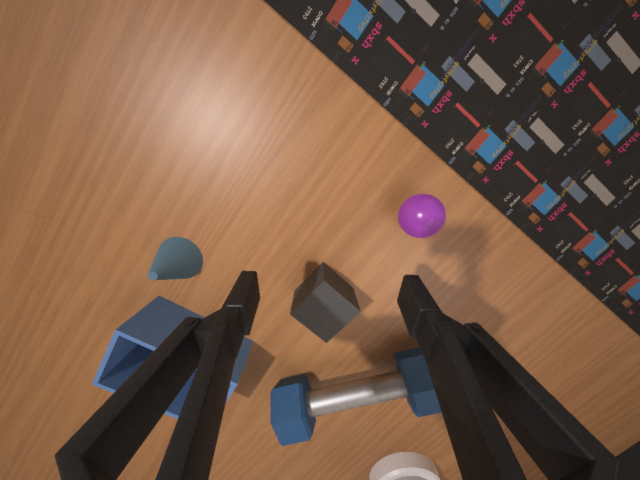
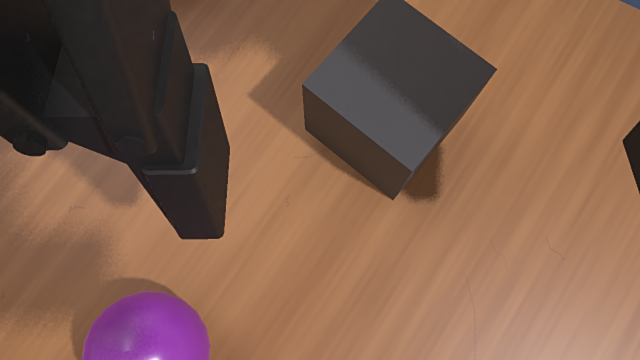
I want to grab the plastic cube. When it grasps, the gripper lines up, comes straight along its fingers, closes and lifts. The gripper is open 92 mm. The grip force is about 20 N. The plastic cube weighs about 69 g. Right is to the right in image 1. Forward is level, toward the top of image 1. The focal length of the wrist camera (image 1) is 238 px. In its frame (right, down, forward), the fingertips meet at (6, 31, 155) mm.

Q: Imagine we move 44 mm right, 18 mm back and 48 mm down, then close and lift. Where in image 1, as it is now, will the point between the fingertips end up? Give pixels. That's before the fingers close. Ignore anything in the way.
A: (376, 279)

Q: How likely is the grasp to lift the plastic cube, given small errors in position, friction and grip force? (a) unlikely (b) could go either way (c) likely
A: a
